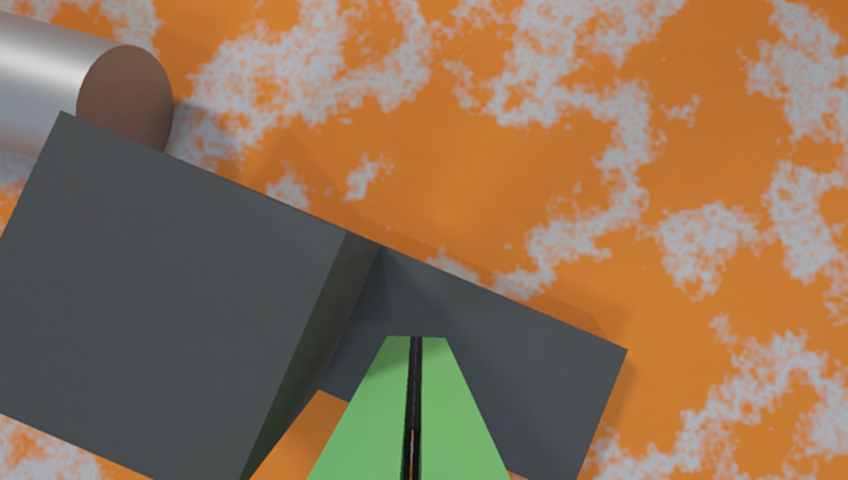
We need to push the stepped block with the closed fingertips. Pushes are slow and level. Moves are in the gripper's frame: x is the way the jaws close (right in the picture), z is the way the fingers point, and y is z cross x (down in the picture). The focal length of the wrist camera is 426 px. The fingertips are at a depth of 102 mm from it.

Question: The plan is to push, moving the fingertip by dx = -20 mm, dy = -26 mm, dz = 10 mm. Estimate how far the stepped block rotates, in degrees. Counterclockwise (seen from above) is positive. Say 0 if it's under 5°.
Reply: 14

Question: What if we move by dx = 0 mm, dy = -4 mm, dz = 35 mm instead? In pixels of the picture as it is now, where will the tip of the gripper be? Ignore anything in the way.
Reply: (418, 285)

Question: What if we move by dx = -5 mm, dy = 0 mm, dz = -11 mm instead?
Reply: (392, 394)

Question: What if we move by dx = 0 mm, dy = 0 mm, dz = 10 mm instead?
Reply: (416, 340)

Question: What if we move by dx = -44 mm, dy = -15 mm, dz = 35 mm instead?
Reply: (274, 247)

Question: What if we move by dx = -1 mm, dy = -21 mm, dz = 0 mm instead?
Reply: (414, 283)
